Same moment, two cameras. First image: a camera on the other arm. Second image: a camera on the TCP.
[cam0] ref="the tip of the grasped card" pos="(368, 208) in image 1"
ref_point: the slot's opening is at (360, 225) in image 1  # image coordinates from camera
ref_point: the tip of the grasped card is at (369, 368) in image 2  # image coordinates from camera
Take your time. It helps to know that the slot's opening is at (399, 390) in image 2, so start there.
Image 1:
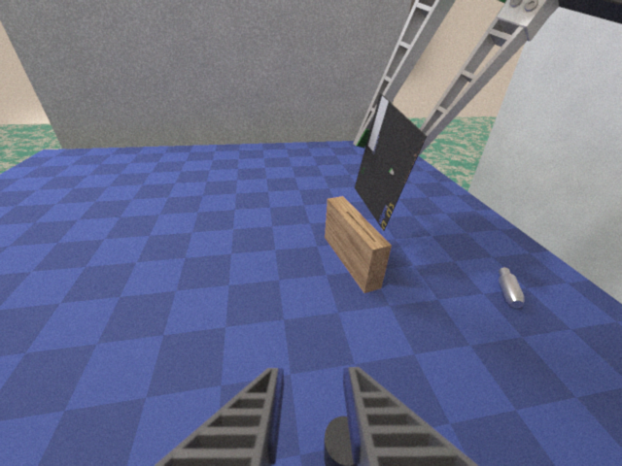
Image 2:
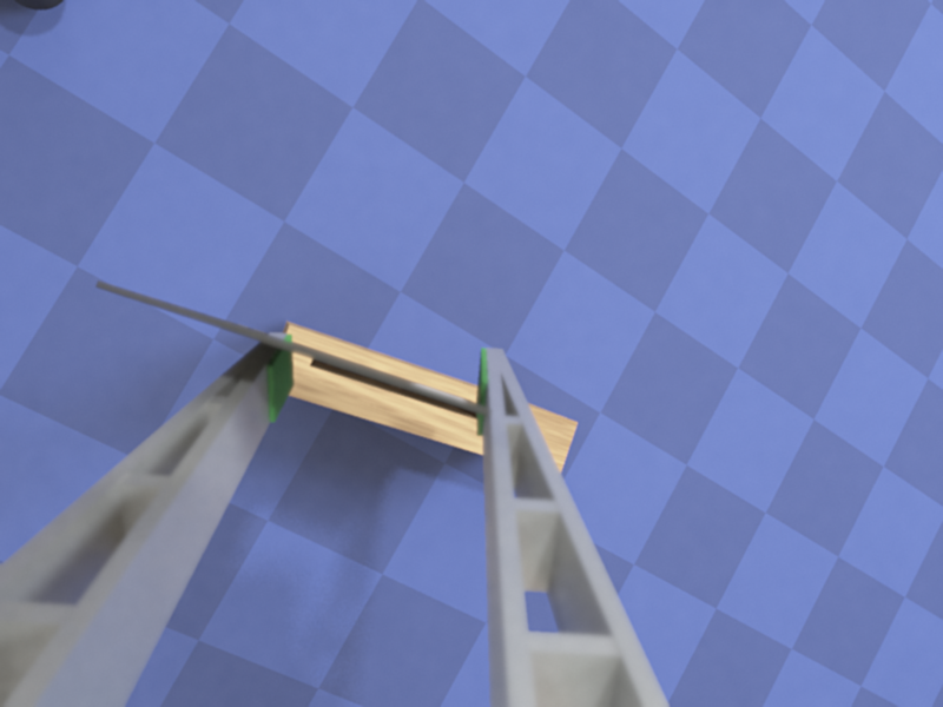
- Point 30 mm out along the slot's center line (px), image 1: (364, 198)
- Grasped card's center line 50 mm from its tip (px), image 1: (385, 160)
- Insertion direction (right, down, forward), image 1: [-0.03, 0.82, 0.58]
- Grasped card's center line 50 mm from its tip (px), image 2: (338, 360)
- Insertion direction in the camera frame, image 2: [-0.27, -0.07, 0.96]
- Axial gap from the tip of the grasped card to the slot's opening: 0.0287 m
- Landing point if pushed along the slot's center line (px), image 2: (356, 360)
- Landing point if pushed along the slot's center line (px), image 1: (363, 235)
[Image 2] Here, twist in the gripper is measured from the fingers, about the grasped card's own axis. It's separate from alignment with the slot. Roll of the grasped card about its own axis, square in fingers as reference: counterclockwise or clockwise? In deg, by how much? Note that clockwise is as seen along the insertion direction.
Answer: Clockwise, 14.3°
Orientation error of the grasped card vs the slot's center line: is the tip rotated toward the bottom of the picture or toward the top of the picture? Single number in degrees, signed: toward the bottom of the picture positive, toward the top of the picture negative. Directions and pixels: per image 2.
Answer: 7.1
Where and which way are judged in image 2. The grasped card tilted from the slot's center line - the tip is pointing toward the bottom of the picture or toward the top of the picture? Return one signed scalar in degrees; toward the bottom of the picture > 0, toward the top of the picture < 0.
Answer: 7.1
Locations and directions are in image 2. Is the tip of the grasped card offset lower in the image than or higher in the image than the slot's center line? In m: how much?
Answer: Higher, 0.0097 m
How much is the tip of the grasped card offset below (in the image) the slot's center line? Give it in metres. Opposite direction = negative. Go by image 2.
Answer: -0.0097
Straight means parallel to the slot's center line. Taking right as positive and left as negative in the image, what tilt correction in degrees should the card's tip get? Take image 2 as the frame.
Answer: -13.8°
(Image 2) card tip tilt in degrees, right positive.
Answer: 13.8
